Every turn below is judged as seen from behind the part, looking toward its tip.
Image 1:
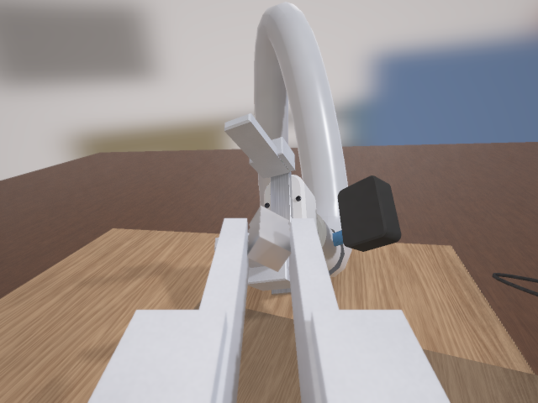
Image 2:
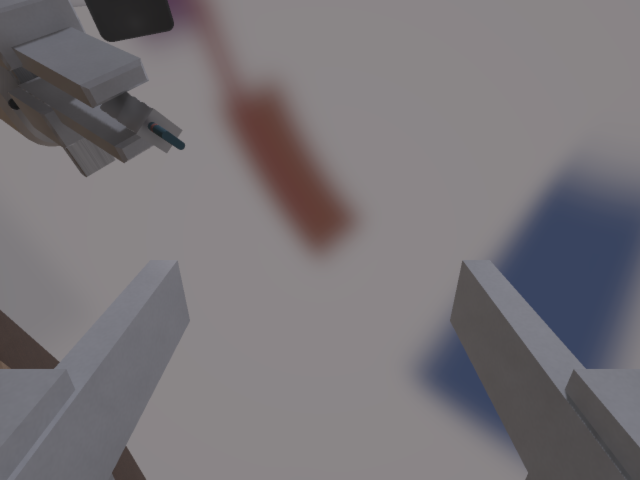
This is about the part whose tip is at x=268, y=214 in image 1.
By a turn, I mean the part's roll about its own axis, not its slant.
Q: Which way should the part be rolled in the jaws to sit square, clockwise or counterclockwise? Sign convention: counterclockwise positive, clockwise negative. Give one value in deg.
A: 30
